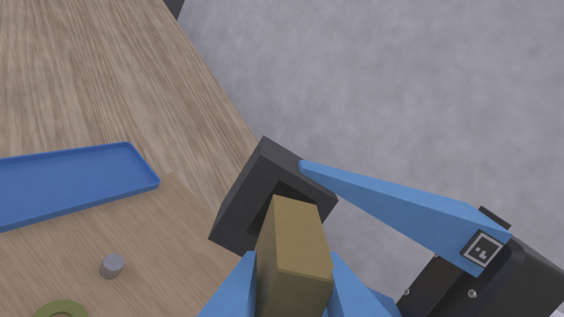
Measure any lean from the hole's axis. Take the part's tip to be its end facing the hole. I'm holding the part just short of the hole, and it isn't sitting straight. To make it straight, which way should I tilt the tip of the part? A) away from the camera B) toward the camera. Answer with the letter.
A
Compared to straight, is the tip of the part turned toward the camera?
Yes
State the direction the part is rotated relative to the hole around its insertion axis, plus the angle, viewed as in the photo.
counterclockwise, 15°
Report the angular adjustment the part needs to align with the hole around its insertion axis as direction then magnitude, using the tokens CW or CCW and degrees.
CW 15
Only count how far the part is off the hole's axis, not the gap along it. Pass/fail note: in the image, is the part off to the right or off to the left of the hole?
Off to the right
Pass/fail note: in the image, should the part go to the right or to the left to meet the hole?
To the left
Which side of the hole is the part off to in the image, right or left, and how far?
Right, 1.4 mm
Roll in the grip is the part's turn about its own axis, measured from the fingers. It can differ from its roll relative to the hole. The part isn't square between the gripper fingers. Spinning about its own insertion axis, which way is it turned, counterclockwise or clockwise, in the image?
clockwise
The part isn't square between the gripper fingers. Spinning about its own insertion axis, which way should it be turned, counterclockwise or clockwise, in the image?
counterclockwise
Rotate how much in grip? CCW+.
+18°
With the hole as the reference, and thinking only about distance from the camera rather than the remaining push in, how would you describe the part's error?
Closer to the camera than the target
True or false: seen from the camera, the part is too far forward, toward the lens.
True
